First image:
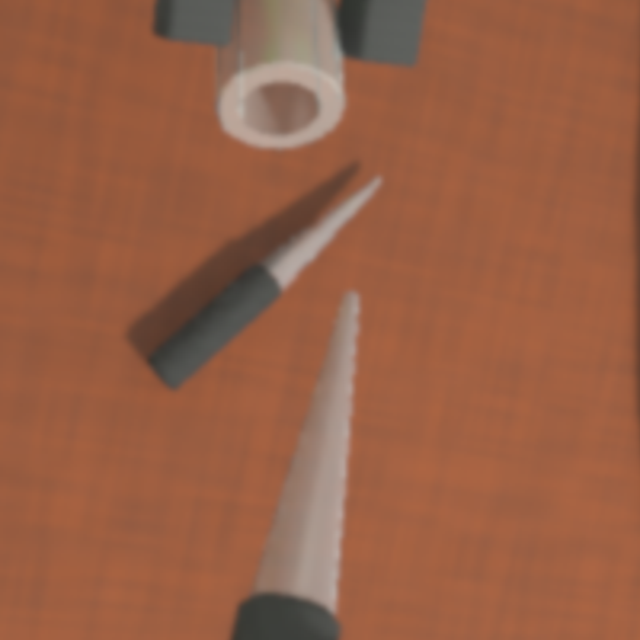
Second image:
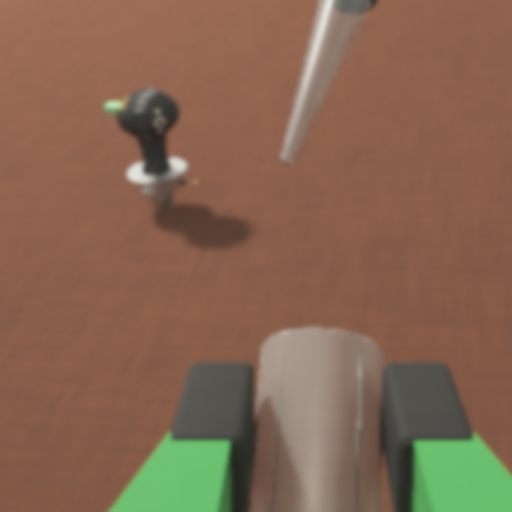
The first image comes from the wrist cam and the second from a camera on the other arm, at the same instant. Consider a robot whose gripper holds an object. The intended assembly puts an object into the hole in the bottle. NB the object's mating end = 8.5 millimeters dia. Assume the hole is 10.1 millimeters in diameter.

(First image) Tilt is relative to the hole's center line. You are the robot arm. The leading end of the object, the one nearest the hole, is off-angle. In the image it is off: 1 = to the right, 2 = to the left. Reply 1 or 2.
1
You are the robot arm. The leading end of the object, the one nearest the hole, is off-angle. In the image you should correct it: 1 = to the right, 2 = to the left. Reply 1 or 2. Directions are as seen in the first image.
2
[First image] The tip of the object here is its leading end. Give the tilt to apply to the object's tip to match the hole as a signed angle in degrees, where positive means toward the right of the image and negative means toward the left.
-13°
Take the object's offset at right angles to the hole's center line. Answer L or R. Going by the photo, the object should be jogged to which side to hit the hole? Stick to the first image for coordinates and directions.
L
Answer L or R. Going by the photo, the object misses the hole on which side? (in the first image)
R
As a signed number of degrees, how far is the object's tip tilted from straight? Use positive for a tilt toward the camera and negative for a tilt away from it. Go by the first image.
-2°
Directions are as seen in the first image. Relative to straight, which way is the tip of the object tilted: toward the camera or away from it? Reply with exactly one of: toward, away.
away
